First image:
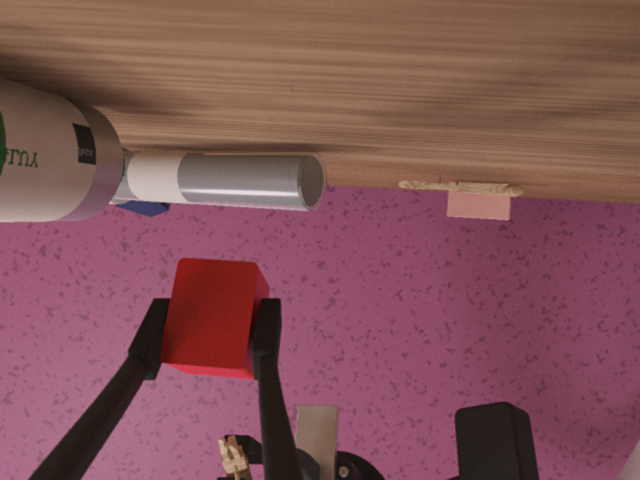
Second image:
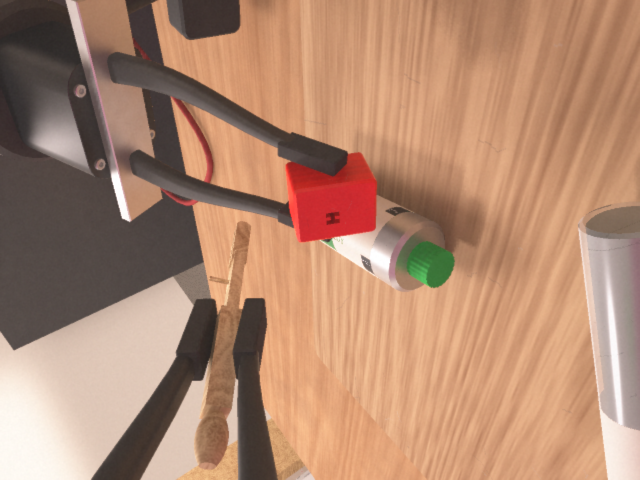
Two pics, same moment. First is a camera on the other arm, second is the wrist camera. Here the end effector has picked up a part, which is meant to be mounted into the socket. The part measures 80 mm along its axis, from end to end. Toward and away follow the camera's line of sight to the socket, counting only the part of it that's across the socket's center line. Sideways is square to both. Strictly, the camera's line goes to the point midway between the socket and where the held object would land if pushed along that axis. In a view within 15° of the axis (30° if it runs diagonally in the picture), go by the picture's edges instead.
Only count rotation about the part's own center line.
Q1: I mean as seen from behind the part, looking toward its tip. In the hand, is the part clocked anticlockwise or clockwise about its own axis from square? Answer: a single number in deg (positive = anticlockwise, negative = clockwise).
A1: -21
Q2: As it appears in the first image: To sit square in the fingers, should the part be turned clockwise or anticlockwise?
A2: Clockwise
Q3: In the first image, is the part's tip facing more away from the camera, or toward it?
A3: Toward
